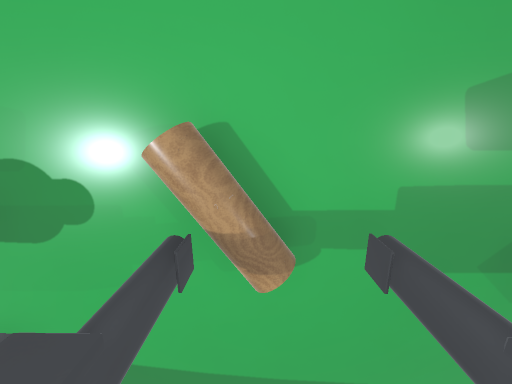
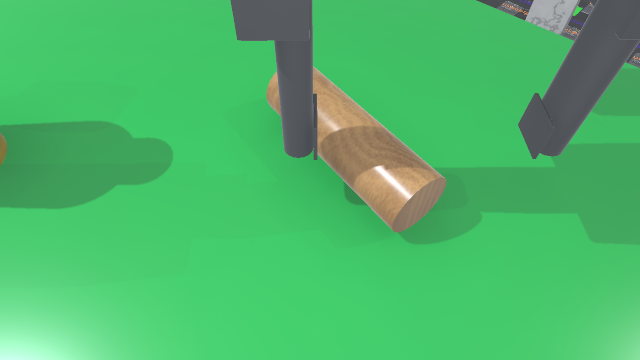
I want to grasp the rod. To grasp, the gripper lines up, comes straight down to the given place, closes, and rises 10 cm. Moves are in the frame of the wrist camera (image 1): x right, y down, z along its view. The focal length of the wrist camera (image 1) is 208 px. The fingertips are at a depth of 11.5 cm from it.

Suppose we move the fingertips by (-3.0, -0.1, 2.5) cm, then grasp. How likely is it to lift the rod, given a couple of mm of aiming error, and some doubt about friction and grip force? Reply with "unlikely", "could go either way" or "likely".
likely

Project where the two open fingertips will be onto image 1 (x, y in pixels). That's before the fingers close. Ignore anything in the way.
(160, 239) and (301, 239)

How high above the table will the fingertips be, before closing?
0.9 cm

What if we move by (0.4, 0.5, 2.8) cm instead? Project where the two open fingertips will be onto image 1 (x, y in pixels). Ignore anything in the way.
(210, 247) and (350, 247)

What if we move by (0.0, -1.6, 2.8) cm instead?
(205, 217) and (344, 217)

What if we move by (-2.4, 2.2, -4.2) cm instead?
(90, 346) and (362, 349)

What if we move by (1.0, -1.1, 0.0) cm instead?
(210, 231) and (383, 231)

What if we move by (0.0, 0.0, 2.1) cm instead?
(202, 242) and (349, 242)

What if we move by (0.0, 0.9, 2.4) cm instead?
(203, 255) and (347, 255)

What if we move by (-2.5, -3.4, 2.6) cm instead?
(168, 190) and (309, 189)
